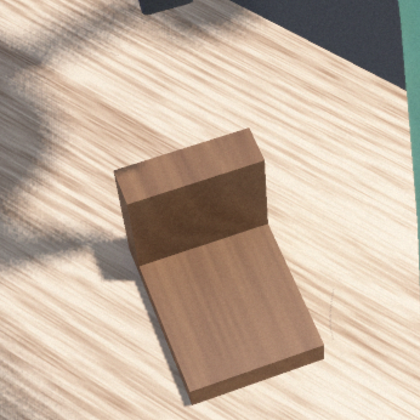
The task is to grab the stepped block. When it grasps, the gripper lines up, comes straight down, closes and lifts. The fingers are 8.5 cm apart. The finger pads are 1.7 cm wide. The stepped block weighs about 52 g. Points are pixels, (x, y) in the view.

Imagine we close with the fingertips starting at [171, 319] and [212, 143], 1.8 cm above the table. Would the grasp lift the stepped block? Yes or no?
Yes
